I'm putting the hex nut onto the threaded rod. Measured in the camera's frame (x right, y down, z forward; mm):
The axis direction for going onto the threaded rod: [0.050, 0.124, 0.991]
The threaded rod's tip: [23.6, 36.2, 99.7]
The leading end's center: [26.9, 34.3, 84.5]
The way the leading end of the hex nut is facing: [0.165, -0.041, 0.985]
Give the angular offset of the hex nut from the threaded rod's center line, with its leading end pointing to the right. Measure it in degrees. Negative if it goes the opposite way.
7

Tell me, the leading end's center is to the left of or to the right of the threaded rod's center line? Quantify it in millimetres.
4.0 mm right

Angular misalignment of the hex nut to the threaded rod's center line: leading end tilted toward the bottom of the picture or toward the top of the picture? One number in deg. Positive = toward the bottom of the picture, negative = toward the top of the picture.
-9
